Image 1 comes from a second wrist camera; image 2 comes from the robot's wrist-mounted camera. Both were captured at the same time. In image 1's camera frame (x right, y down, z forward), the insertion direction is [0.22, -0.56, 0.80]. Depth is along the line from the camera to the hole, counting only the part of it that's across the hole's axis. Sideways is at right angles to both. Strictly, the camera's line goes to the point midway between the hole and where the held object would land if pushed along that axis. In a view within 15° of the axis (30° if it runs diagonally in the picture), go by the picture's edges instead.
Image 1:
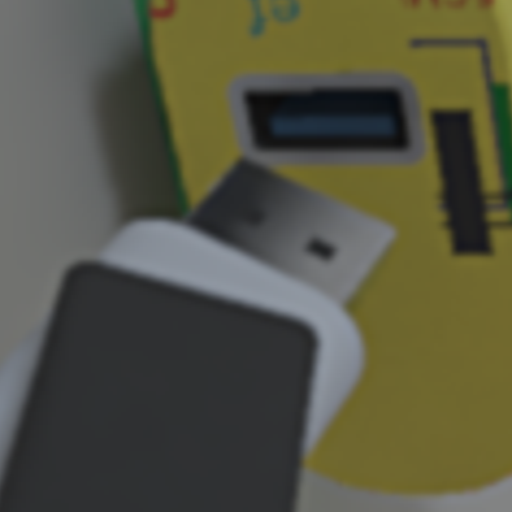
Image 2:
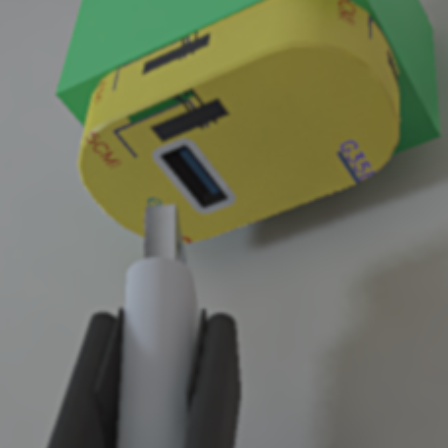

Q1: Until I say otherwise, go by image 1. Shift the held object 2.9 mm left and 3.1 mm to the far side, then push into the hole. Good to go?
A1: Not yet. Swing the held object's tail end 2° right and 6° to the near side, pivoting on its tip. Twist it 27° counterclockwise, as seen from its tail end. Then make that move, and slide it straight in.
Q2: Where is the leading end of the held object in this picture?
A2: x=311, y=215
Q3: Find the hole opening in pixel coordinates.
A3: x=326, y=119
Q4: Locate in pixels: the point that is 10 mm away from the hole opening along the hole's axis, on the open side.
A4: x=283, y=179
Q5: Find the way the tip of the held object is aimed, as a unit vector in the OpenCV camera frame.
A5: [0.31, -0.59, 0.75]
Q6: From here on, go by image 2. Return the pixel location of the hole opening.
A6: x=194, y=177
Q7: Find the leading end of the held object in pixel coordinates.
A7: x=166, y=232
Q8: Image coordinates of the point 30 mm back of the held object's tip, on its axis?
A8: x=162, y=403
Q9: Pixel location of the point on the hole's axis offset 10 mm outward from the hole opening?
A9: x=188, y=221
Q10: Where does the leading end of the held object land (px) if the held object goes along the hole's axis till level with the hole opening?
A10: x=178, y=159
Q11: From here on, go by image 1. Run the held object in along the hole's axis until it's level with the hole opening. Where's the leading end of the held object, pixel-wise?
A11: x=379, y=114
